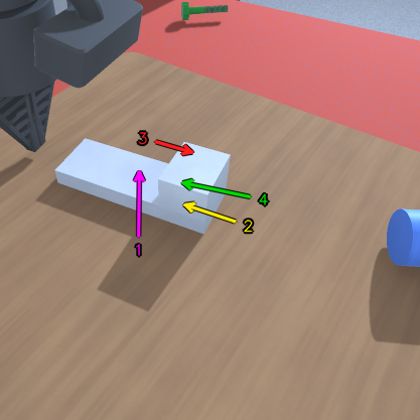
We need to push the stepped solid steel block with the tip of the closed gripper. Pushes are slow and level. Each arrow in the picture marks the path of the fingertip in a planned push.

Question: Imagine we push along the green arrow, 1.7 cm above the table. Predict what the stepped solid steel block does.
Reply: It slides along with almost no turn.
